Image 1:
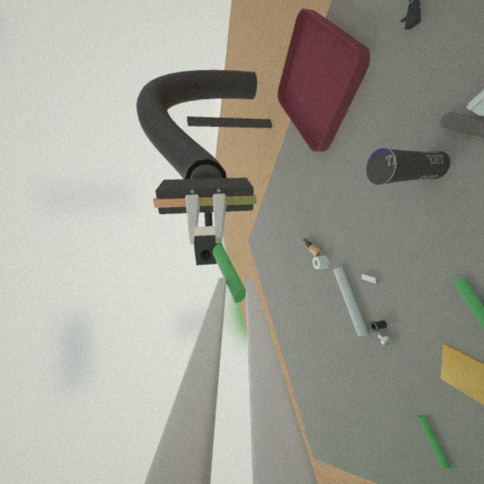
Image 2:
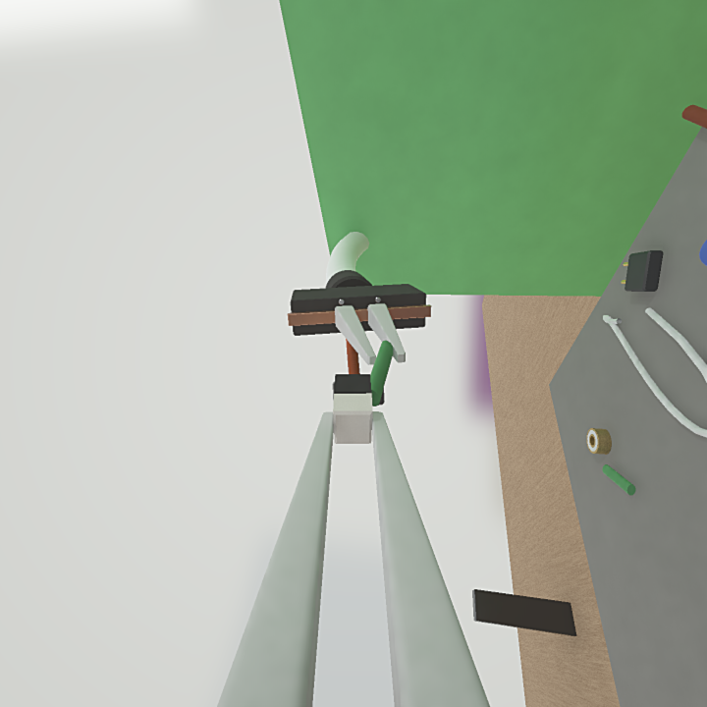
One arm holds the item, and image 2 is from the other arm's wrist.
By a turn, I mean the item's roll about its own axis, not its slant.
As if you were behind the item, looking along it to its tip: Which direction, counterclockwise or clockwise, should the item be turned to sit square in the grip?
Counterclockwise
